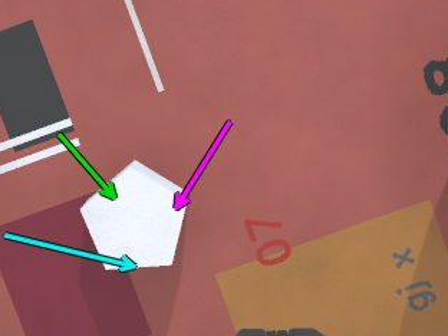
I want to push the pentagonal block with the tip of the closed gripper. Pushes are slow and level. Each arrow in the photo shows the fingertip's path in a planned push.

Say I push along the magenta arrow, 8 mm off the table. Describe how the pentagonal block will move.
It slides, and turns clockwise by about 20° (seen from above).
